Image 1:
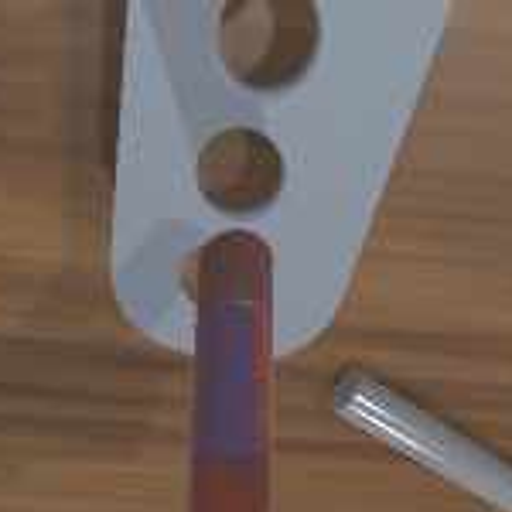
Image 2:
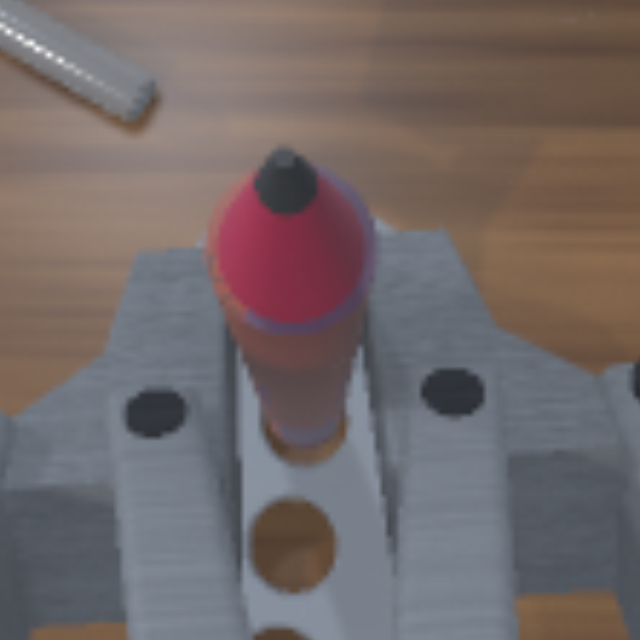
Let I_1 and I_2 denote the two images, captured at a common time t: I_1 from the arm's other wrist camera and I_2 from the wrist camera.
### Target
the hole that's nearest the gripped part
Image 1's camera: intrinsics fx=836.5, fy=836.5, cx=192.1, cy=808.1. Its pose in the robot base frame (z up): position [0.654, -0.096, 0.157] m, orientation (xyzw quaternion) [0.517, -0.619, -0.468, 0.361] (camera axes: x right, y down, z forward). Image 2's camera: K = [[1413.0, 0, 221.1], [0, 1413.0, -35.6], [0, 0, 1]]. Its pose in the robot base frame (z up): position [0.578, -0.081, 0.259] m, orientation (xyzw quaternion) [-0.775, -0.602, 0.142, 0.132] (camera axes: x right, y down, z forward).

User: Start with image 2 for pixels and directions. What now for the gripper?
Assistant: It's lined up and straight, so push it straight in.
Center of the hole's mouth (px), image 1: (238, 177)
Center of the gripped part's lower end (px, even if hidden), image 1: (236, 260)
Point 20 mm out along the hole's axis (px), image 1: (235, 273)
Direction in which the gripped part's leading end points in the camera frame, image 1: [0.04, -0.95, 0.30]
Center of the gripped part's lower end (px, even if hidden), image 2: (304, 409)
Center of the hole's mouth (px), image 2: (305, 420)
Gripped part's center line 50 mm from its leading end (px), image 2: (301, 373)
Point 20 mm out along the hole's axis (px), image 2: (304, 409)
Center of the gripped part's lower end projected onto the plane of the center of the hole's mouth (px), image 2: (305, 418)
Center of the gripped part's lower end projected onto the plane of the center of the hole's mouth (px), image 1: (238, 178)
